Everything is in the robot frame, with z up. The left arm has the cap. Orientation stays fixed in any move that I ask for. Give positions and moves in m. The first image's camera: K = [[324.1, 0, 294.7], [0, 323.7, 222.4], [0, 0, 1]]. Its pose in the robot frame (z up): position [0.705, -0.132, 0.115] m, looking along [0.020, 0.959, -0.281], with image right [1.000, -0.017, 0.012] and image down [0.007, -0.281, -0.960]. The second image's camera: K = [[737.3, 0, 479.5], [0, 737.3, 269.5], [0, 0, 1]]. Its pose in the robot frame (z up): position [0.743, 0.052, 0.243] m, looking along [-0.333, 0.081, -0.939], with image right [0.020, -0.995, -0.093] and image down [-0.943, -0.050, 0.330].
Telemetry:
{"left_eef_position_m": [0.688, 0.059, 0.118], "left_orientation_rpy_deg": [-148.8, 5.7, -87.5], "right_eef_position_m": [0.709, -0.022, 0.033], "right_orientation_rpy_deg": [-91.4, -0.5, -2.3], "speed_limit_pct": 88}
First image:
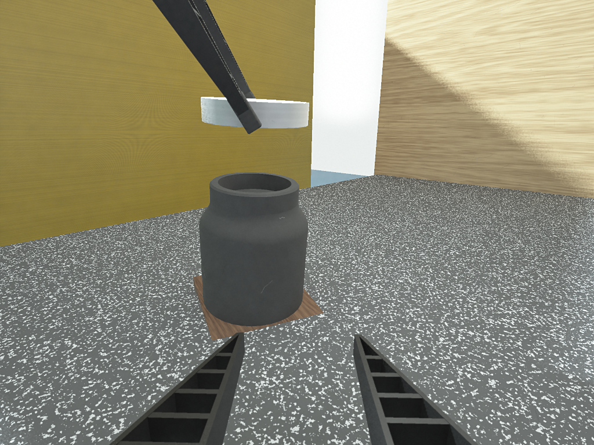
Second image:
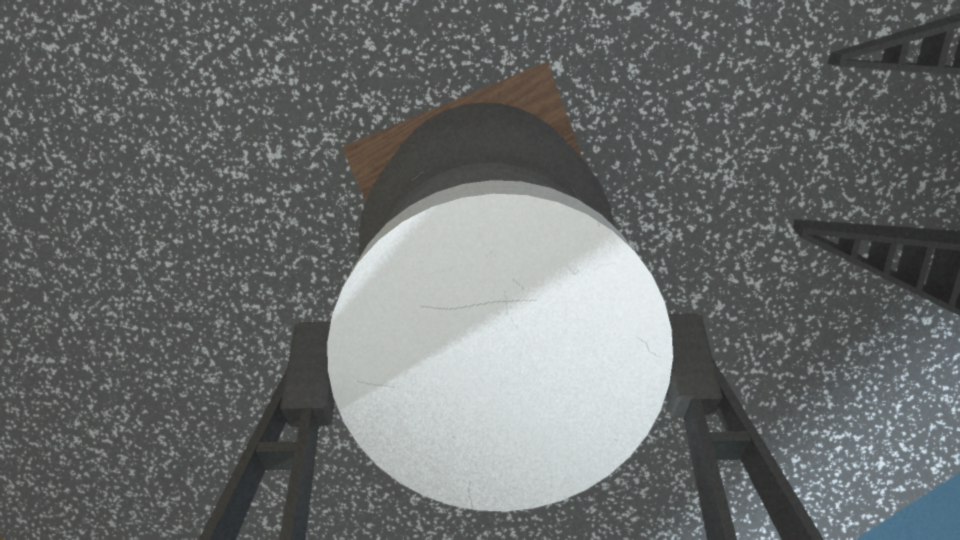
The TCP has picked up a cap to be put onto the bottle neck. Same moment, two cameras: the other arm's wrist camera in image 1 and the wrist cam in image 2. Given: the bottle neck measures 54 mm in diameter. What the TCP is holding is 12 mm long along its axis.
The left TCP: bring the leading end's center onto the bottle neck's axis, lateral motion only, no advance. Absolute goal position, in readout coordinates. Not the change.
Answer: [0.688, 0.060, 0.118]
